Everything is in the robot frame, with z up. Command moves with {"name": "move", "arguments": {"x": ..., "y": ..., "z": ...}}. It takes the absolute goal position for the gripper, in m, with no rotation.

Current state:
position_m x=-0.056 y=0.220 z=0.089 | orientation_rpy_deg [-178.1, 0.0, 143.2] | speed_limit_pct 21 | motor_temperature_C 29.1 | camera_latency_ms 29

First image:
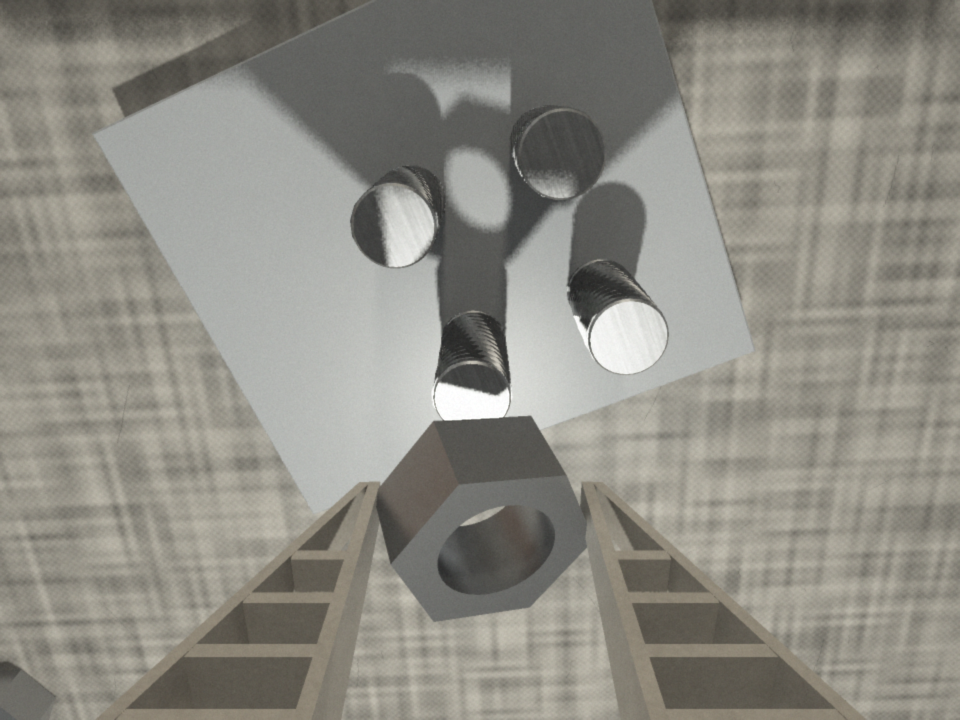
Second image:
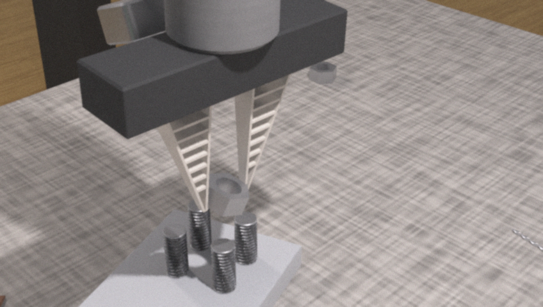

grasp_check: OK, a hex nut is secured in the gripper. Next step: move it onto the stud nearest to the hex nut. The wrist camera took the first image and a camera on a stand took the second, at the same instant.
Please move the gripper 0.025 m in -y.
{"name": "move", "arguments": {"x": -0.056, "y": 0.195, "z": 0.089}}
